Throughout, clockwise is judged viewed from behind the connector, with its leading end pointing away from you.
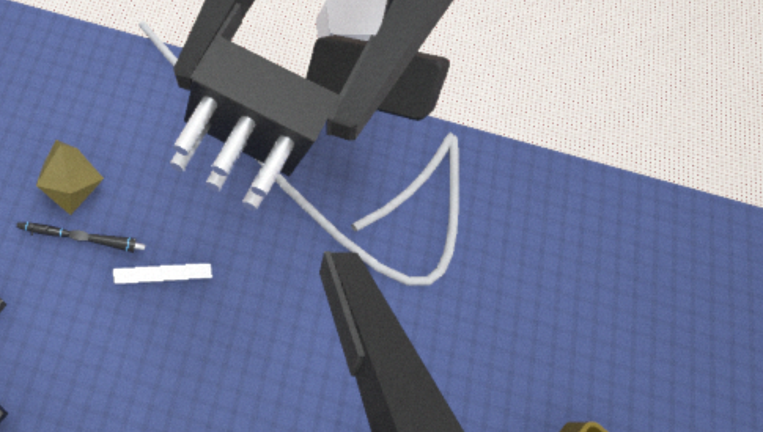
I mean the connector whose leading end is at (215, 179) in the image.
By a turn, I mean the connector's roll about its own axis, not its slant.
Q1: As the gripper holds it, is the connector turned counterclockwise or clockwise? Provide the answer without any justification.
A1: counterclockwise
